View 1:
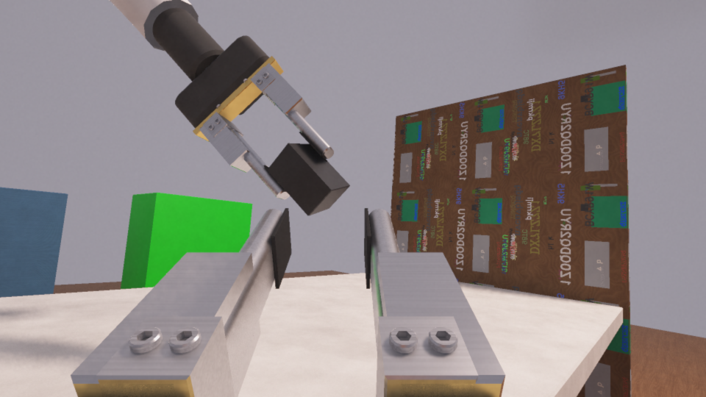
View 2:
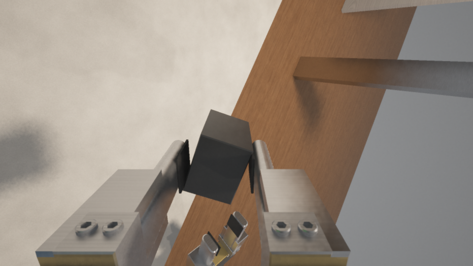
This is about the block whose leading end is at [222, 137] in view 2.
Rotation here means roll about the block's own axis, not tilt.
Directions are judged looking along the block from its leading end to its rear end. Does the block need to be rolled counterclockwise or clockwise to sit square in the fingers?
Clockwise
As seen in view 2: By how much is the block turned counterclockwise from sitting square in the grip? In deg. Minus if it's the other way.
-20
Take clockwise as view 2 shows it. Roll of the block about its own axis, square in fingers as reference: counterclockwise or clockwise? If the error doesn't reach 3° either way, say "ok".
Clockwise
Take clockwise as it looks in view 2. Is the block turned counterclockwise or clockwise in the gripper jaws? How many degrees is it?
Clockwise, 20°
